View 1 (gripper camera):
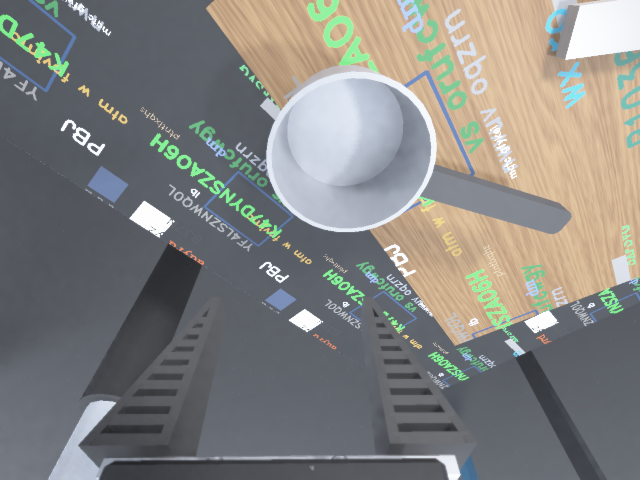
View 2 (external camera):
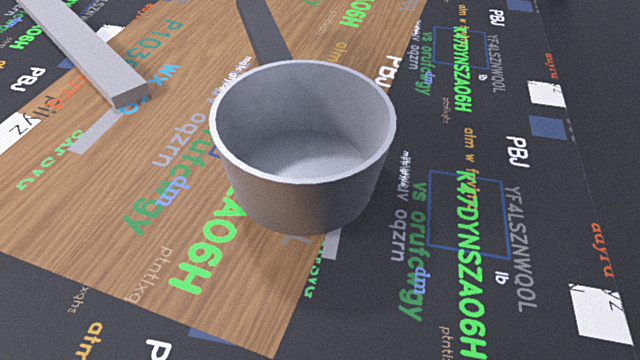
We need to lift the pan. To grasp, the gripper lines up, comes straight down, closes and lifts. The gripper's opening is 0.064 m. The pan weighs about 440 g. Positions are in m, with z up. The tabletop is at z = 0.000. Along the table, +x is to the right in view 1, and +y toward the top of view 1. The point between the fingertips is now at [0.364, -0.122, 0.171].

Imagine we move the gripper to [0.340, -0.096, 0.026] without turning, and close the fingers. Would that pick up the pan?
Yes.

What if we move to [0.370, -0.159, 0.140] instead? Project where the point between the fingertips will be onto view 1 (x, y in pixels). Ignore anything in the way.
[307, 310]

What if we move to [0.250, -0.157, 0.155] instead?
[92, 330]
